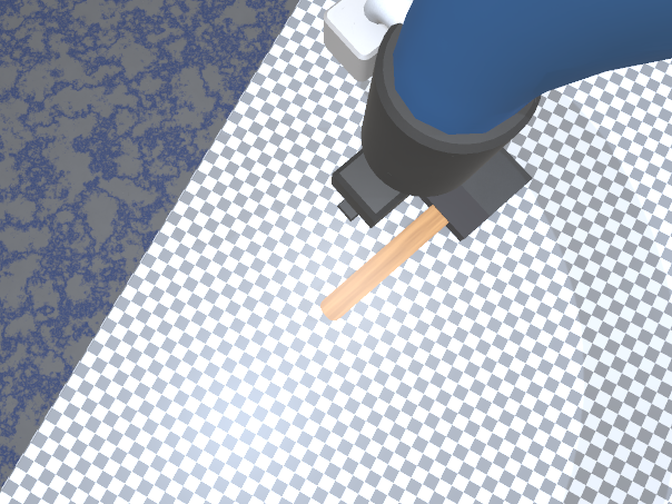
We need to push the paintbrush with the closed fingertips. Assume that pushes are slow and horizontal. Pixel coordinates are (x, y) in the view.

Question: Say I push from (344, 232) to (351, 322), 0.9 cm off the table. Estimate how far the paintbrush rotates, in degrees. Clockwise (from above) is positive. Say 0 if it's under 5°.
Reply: -13
